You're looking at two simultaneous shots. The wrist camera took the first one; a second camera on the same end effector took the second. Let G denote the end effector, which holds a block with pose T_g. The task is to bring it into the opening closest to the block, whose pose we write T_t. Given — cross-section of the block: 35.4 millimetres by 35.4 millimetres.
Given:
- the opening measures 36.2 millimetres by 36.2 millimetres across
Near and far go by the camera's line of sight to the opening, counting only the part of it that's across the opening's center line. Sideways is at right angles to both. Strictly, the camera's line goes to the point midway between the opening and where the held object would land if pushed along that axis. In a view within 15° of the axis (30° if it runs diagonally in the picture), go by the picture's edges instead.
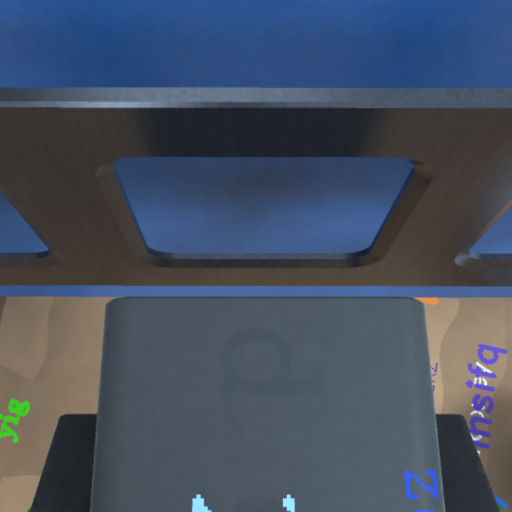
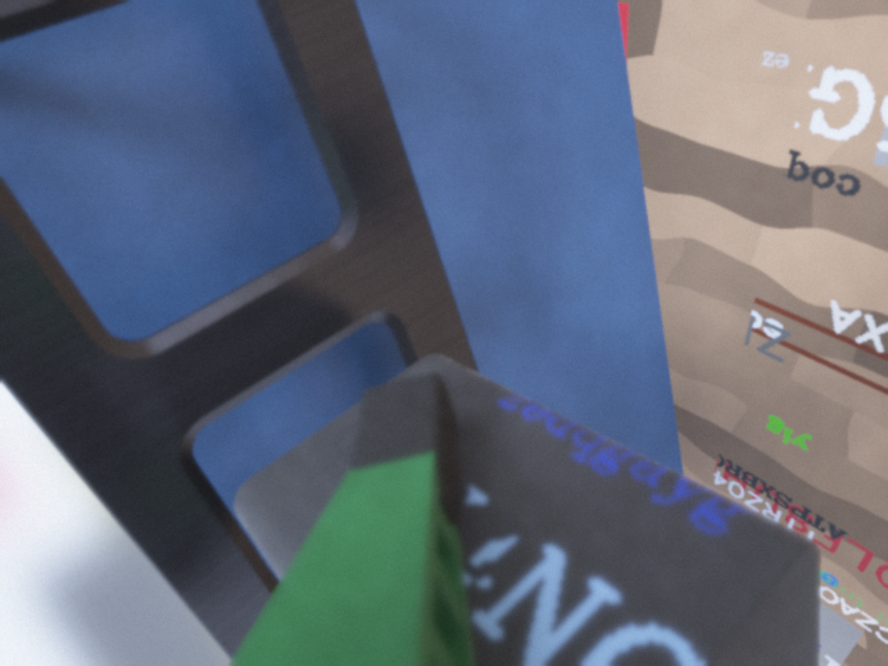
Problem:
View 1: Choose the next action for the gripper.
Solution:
It's lined up and straight, so slide it straight in.
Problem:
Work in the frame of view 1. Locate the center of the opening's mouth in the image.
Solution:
(260, 224)
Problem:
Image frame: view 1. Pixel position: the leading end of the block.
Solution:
(261, 331)
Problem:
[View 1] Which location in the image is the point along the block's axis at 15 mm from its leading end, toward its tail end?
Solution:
(262, 451)
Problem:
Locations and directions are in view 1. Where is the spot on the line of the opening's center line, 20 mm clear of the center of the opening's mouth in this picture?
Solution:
(262, 367)
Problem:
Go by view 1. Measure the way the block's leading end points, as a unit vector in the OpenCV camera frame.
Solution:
[0.00, -0.94, 0.35]
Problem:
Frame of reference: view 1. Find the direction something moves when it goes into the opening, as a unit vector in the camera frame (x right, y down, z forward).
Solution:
[0.00, -0.94, 0.35]
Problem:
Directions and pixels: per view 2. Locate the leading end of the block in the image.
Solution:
(385, 502)
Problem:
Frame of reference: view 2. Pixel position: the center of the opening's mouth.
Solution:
(338, 458)
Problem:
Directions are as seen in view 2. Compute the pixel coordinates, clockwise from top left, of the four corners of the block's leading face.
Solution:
(222, 494), (441, 343), (500, 508), (331, 655)
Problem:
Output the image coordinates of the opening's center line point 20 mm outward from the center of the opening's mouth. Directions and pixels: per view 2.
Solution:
(402, 517)
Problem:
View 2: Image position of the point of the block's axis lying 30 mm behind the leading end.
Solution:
(523, 628)
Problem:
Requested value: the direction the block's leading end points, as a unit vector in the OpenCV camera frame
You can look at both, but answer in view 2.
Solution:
[-0.59, -0.26, 0.77]
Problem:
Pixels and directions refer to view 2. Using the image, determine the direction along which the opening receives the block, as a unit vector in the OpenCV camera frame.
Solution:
[-0.59, -0.27, 0.77]
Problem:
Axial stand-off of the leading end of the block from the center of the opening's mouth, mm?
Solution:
15.2 mm
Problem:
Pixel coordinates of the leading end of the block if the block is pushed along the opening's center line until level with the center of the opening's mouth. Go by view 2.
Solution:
(338, 459)
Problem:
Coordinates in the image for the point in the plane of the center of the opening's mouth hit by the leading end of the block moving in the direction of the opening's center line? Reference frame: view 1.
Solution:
(260, 224)
